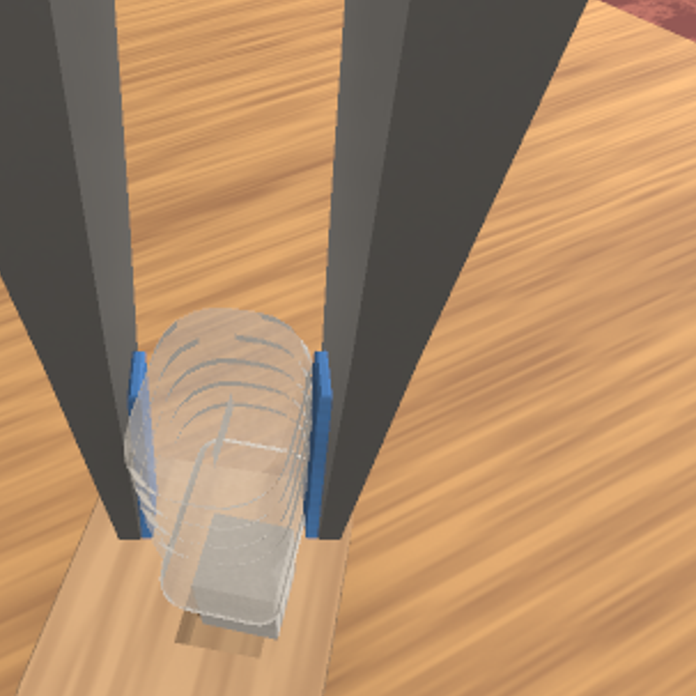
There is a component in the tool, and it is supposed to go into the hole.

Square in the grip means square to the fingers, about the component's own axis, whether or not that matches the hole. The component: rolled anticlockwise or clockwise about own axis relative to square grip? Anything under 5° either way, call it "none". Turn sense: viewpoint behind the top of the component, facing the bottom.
Clockwise
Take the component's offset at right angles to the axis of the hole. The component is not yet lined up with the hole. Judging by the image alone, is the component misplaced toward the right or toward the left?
Toward the right
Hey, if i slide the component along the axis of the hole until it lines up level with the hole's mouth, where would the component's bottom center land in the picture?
(249, 611)
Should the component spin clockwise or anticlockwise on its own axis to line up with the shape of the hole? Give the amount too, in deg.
3° anticlockwise
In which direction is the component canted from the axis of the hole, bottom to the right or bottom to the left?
Right
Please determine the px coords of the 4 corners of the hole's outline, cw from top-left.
(195, 574), (276, 588), (259, 658), (174, 642)
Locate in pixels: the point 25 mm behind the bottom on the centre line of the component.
(238, 525)
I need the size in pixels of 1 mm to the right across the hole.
6.2
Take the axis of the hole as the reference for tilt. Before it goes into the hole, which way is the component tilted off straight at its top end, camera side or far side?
Camera side
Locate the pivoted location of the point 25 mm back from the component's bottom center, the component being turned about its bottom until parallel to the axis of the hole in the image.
(251, 492)
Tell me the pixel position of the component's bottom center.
(249, 598)
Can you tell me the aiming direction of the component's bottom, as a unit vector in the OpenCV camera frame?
[0.08, 0.47, 0.88]
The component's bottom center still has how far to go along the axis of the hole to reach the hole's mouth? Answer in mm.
3.5 mm
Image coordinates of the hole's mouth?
(226, 615)
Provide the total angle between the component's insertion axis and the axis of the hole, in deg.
13
